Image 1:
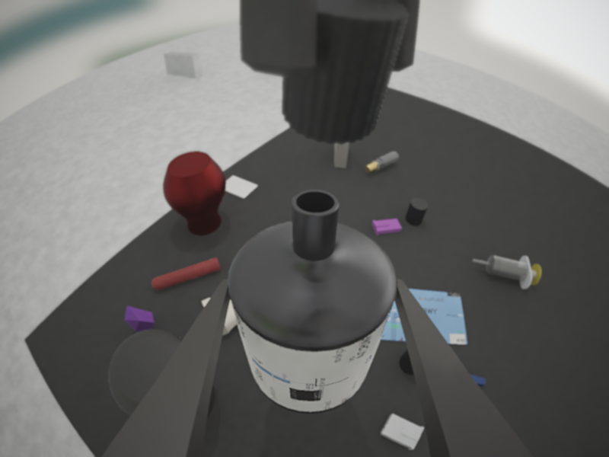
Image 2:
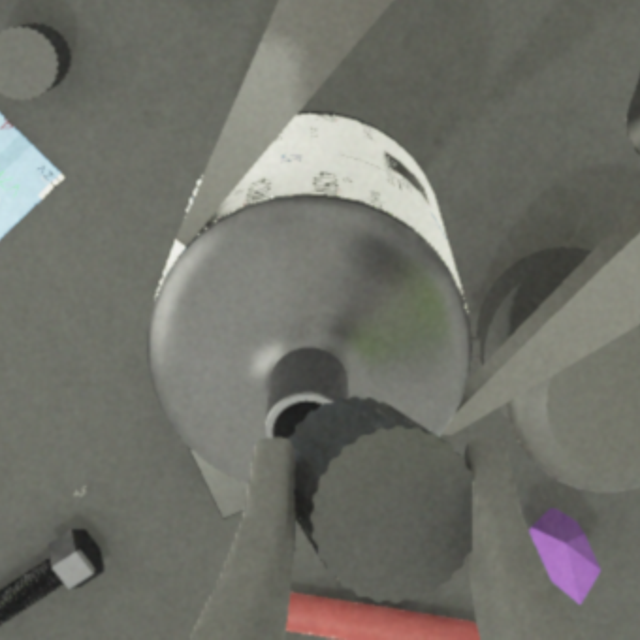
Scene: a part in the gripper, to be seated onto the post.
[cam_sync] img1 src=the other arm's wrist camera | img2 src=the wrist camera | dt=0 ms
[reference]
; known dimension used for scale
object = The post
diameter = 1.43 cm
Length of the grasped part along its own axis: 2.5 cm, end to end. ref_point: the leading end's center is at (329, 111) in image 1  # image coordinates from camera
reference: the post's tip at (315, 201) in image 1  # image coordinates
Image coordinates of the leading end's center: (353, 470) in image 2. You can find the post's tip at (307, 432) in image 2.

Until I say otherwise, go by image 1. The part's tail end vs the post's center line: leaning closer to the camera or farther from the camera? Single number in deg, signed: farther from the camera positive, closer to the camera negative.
-21
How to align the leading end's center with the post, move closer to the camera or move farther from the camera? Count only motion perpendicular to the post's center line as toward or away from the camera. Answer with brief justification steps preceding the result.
Image 1: leading end at (329, 111), post at (315, 201)
Image 2: leading end at (353, 470), post at (307, 432)
Let g be the gap along the axis, d the offset away from image 1's camera, and s the offset to the right in image 1
s ≈ 2.8 mm
In image 1 it looks 19.4 mm out along the axis: 0.83 g + 0.55 d - 0.01 s = 19.4
In image 2 it looks 6.6 mm across the axis (right is positive): -0.65 d - 0.76 s = 6.6
Solving: g = 32.3 mm, d = -13.4 mm
Answer: farther
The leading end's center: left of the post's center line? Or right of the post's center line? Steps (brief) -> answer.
Leading end at (329, 111), post at (315, 201)
Gap along the axis ≈ 32.2 mm
Pushed straight on, it lands at (324, 229)
Its miss has a component of 9.8 px right
Scale that way ≈ 3.52 px/mm
Offset = 9.8 / 3.52 = 2.8 mm
Answer: right
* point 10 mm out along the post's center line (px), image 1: (316, 172)
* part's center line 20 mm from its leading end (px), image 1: (343, 25)
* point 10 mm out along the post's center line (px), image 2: (306, 463)
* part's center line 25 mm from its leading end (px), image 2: (396, 514)
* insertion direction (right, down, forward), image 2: [-0.02, -0.29, 0.96]
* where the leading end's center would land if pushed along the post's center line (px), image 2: (349, 367)
